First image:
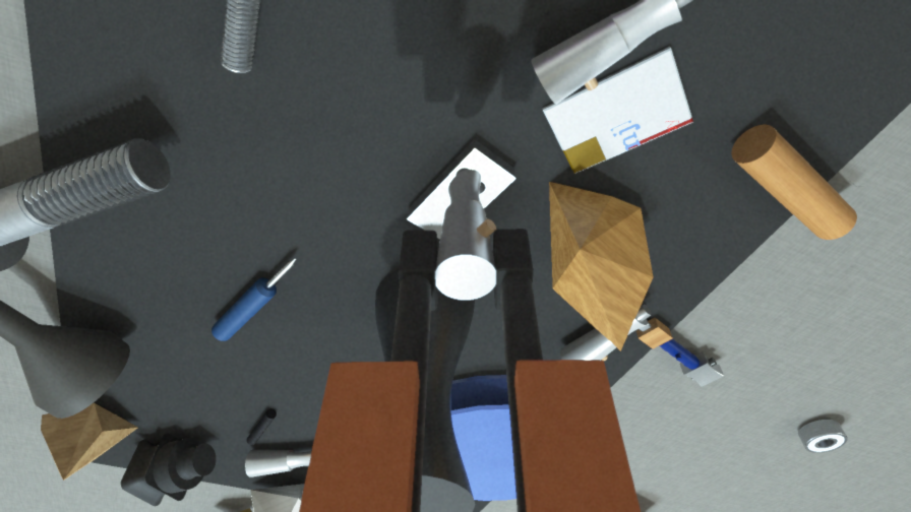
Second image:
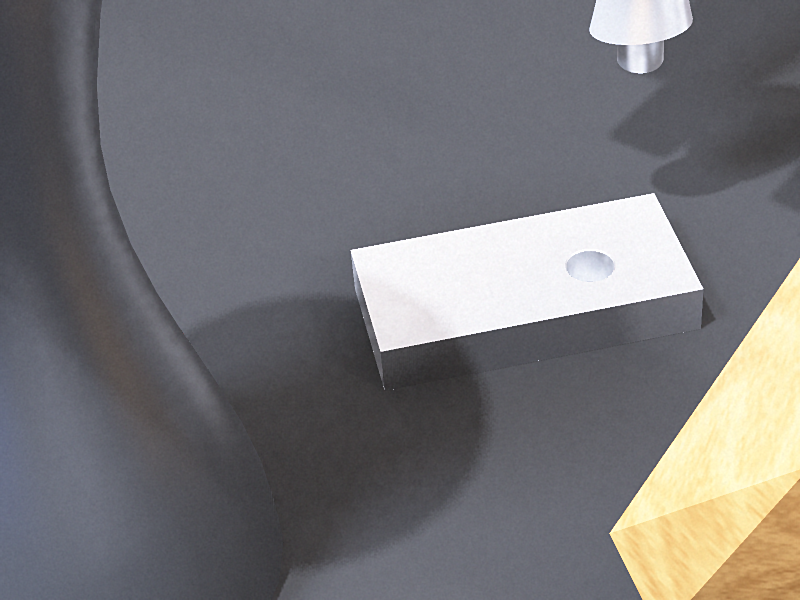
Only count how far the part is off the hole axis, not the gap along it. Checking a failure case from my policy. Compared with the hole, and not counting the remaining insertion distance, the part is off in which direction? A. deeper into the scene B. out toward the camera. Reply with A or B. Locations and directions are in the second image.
A

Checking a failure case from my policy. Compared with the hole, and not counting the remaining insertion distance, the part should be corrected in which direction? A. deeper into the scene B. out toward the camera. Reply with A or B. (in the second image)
B

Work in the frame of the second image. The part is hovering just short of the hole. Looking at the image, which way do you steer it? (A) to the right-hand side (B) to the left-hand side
B

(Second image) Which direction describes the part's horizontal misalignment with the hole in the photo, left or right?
Right
